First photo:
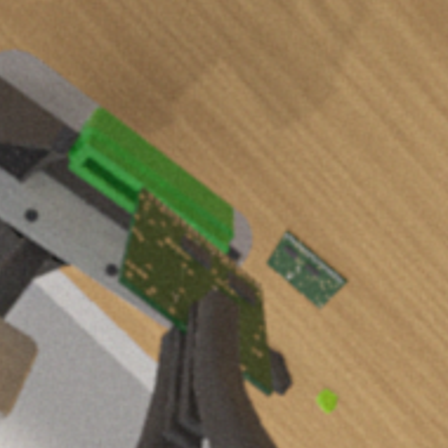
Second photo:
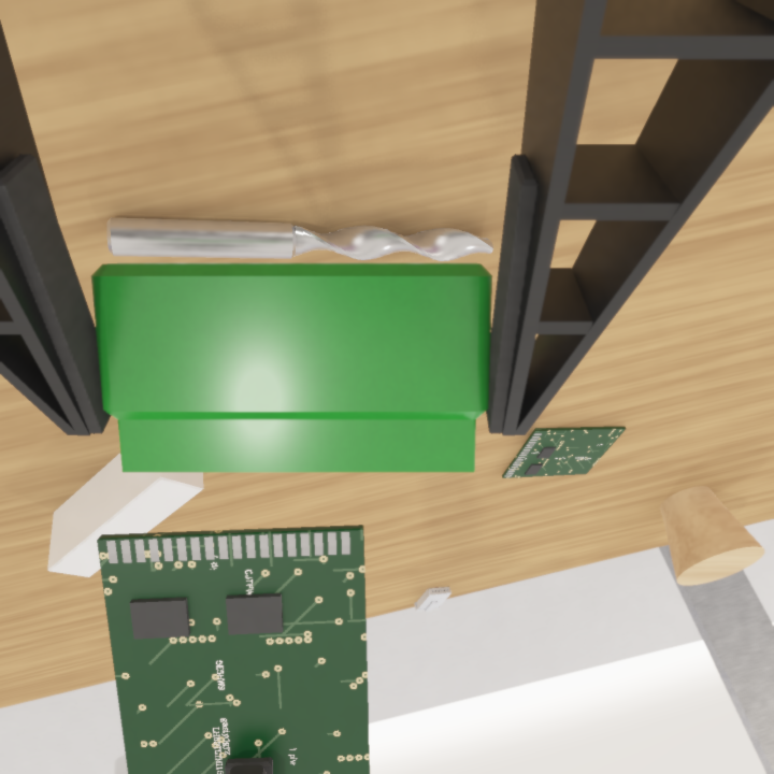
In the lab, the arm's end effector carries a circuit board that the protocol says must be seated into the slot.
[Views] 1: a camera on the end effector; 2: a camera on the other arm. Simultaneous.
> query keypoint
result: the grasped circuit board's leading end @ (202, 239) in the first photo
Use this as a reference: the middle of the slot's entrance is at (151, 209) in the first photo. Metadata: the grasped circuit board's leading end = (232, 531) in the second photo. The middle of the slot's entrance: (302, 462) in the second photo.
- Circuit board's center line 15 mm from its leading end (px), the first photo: (201, 266)
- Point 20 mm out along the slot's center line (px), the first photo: (144, 244)
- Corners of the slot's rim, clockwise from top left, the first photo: (89, 156), (216, 250), (209, 258), (81, 166)
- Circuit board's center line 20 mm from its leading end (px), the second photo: (241, 649)
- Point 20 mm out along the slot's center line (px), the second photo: (306, 599)
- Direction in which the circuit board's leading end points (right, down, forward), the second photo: [-0.01, -0.97, -0.25]
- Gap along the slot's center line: 13 mm
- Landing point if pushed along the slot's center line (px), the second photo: (228, 447)
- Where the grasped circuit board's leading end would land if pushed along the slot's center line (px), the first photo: (203, 216)
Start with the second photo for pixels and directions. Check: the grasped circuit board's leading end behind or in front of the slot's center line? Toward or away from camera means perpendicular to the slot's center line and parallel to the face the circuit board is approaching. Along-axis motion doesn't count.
Behind
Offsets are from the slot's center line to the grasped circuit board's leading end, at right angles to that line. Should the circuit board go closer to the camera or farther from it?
Closer
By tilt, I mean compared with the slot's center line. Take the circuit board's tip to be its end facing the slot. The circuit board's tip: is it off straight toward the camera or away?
Toward, by 2°.
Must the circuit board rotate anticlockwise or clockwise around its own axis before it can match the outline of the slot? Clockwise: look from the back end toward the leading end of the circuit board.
Anticlockwise
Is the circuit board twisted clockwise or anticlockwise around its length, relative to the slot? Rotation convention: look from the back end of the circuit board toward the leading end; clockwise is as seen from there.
Clockwise
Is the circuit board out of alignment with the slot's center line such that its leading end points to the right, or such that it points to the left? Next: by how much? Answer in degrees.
1 degree left
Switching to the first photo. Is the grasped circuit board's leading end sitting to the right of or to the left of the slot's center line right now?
Right
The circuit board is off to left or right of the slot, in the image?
Right
